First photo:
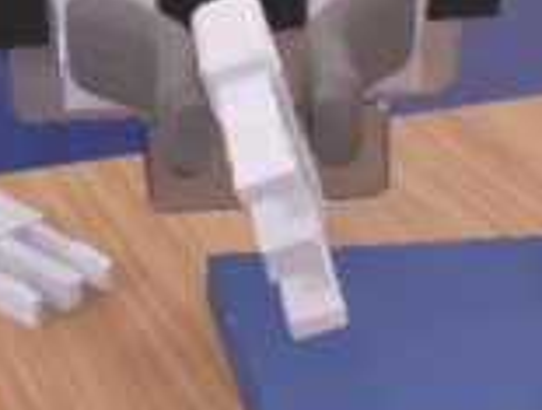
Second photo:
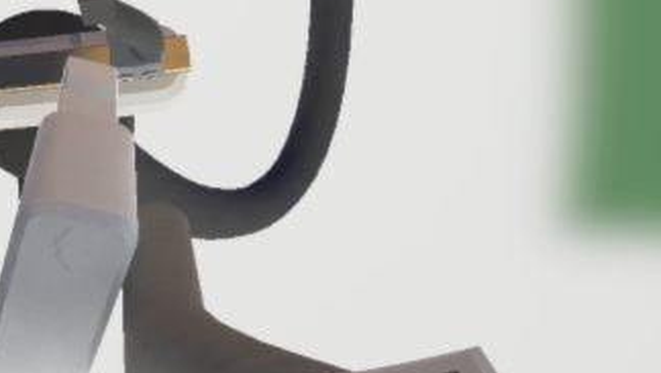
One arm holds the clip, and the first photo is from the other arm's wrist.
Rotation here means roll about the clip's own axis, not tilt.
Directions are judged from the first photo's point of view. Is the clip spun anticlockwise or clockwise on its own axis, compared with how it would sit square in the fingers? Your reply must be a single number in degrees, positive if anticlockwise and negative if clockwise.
17
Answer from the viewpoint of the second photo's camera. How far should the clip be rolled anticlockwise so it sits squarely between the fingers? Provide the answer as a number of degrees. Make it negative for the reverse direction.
17
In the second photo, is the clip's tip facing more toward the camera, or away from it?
Away
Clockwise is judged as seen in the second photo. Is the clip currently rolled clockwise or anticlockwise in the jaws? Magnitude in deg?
Clockwise, 17°
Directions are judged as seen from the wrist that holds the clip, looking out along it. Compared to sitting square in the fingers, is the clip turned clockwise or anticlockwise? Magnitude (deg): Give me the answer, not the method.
Clockwise, 17°
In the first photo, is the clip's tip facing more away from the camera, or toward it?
Toward
